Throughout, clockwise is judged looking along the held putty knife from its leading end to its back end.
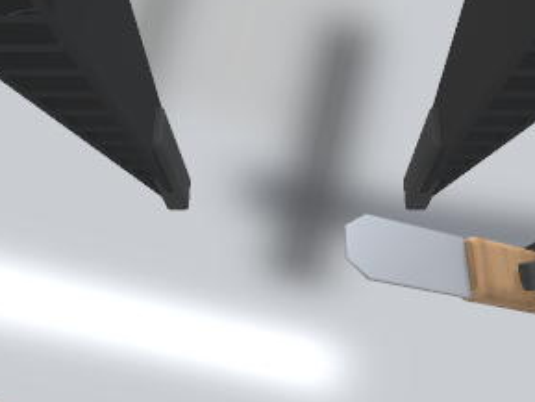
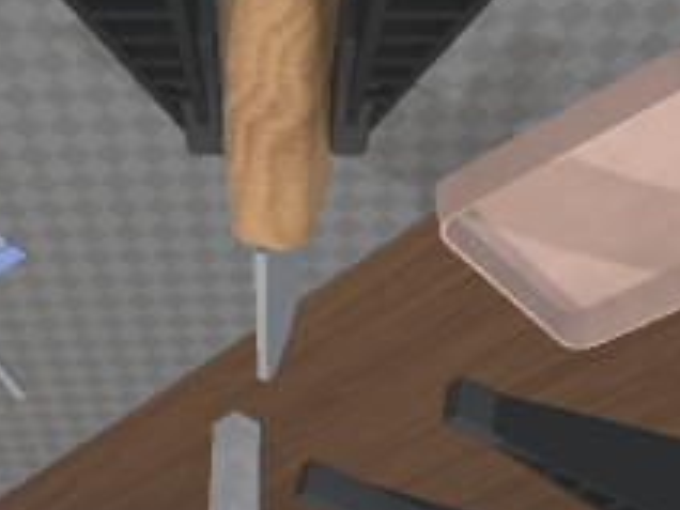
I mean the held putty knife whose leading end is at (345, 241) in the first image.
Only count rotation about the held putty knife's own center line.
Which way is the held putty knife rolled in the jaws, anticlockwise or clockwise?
anticlockwise
